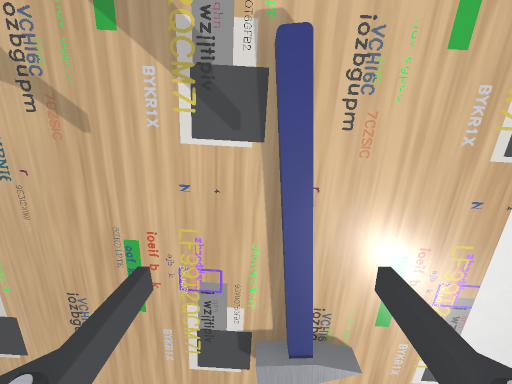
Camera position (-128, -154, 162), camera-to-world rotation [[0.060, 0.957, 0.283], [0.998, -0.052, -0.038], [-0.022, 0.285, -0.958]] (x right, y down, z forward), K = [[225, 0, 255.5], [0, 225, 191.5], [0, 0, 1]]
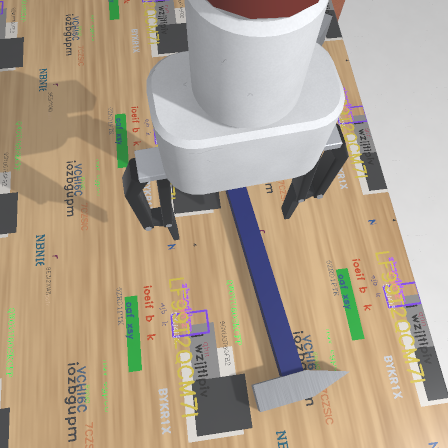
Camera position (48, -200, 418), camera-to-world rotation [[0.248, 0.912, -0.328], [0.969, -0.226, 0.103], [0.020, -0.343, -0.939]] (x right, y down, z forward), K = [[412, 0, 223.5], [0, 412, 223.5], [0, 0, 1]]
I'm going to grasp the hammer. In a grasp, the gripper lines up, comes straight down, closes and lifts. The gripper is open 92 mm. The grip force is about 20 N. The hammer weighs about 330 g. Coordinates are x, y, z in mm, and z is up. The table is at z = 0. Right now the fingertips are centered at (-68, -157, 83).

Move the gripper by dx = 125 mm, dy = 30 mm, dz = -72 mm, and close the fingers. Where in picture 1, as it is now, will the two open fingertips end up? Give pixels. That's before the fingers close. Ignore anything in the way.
(251, 344) and (357, 345)

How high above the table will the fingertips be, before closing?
11 mm

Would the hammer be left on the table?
No.

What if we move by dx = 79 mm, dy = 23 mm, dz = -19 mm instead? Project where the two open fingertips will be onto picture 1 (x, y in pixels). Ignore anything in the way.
(230, 369) and (388, 371)

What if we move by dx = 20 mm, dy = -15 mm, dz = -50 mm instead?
(171, 255) and (312, 255)

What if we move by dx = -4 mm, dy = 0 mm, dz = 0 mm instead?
(149, 269) and (377, 269)

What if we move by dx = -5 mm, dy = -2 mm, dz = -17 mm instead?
(162, 245) and (355, 245)
